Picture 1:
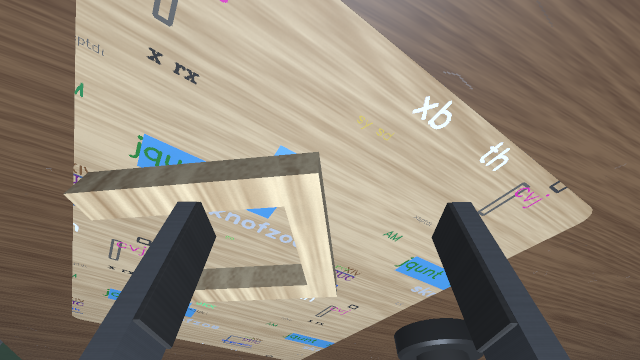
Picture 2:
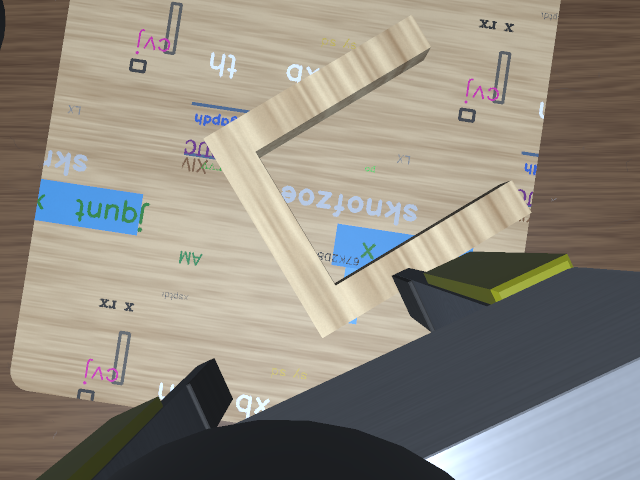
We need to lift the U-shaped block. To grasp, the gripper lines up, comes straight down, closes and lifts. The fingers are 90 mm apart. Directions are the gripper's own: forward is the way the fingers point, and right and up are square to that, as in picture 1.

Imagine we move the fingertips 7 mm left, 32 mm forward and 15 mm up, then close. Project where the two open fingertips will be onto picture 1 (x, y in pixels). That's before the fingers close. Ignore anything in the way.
(210, 143) and (408, 143)

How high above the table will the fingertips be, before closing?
6 mm

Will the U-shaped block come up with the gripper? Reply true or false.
false
